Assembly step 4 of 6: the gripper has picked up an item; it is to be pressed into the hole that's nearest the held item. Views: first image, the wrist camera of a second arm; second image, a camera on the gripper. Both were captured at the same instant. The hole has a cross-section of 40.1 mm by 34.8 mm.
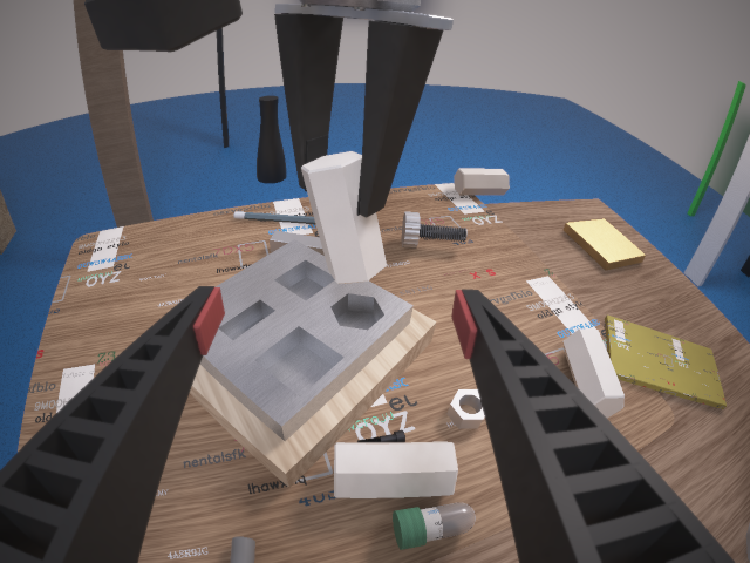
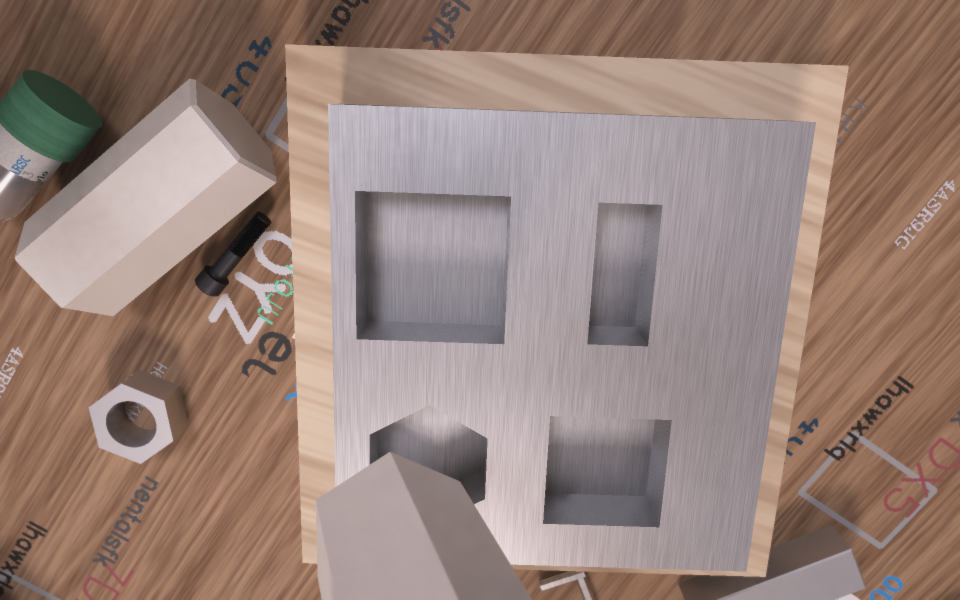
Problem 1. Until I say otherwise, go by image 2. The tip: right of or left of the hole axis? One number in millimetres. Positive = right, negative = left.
-7.5

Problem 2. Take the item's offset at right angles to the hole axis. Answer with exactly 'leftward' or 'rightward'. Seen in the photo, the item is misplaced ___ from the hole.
leftward

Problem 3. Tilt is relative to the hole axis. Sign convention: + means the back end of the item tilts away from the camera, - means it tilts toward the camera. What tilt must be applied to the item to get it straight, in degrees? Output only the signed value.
+4

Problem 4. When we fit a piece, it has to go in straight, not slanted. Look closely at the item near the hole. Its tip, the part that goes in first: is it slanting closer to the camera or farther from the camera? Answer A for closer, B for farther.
B

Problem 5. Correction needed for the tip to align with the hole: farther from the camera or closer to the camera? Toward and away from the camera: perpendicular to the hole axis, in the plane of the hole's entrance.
Farther

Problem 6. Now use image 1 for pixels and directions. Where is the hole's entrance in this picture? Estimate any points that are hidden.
[357, 310]

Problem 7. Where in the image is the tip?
[357, 270]

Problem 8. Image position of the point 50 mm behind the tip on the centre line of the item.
[340, 196]

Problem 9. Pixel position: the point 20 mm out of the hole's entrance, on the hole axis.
[358, 290]

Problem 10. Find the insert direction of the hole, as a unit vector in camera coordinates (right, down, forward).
[-0.08, 0.76, 0.64]

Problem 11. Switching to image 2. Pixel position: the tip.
[388, 525]

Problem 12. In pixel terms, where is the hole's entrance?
[428, 467]

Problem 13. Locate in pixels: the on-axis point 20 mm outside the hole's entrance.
[423, 503]

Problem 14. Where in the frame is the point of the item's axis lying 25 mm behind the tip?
[413, 591]

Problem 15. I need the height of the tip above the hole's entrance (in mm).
47.9 mm

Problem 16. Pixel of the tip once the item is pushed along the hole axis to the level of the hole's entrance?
[408, 433]

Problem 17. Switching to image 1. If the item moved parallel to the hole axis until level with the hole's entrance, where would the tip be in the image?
[354, 322]

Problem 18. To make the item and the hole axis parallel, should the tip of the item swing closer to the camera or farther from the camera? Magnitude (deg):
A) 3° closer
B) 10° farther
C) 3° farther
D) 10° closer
B

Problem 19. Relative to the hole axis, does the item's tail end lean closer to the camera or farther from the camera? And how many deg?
Farther, 10°
